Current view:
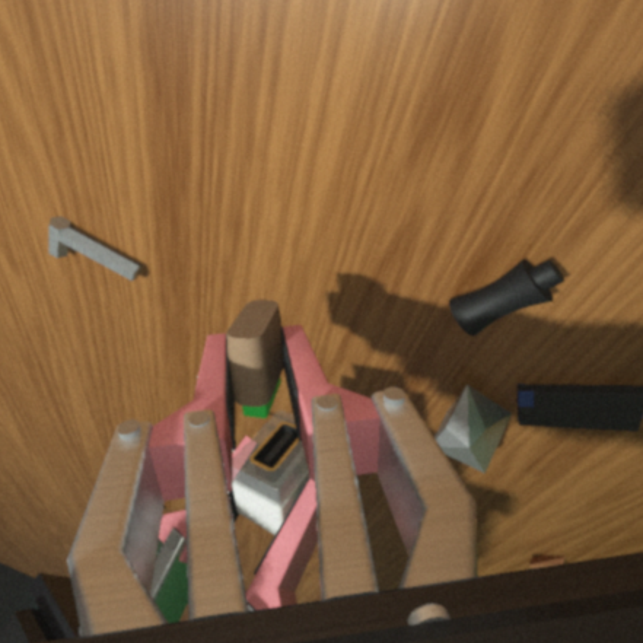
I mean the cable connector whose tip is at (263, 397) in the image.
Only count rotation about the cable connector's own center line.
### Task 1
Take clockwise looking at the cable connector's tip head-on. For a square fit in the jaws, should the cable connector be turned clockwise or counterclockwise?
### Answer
clockwise
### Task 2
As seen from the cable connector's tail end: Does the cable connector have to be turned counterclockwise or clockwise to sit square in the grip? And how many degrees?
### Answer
counterclockwise, 20 degrees
